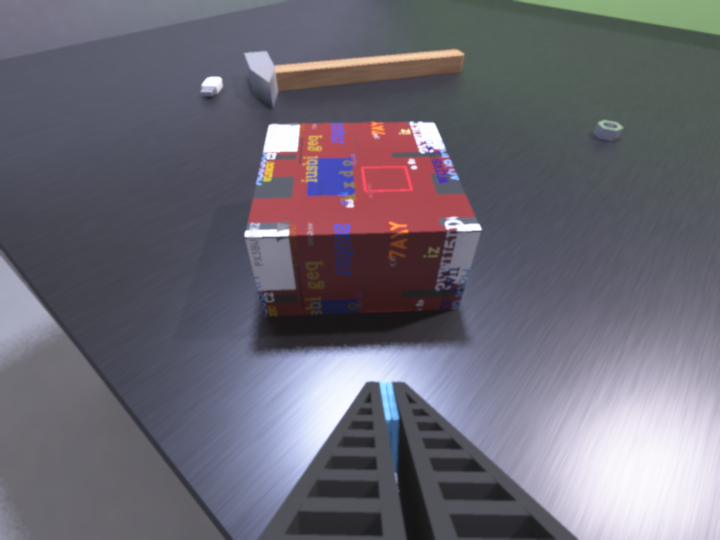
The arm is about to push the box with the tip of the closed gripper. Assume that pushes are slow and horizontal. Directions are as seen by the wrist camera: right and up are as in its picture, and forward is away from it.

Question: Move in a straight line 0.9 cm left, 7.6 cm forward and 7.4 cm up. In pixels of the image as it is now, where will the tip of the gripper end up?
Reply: (359, 221)

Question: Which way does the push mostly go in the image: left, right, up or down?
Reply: up

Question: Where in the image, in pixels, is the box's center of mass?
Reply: (357, 209)

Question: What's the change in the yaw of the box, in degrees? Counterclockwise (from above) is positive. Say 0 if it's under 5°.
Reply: 0

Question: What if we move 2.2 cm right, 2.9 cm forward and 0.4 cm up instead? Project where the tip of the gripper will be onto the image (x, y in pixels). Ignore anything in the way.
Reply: (431, 372)

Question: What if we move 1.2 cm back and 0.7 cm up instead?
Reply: (387, 395)
